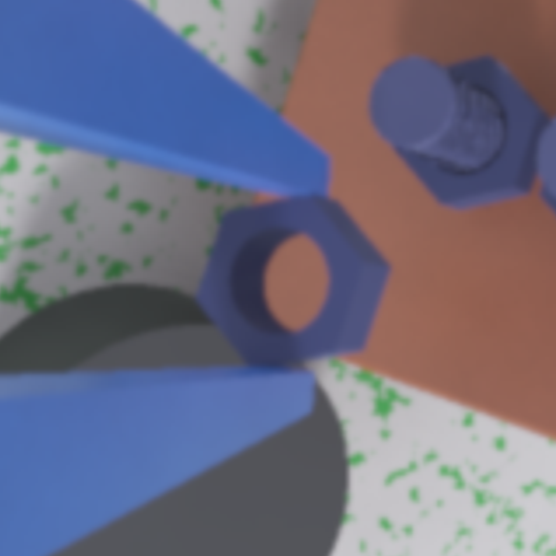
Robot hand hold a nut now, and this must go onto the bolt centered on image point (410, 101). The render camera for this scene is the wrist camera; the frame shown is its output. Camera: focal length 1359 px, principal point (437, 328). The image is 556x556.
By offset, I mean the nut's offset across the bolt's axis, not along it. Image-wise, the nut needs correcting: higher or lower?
Higher
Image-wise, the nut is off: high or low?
Low
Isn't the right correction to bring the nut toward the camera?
Yes
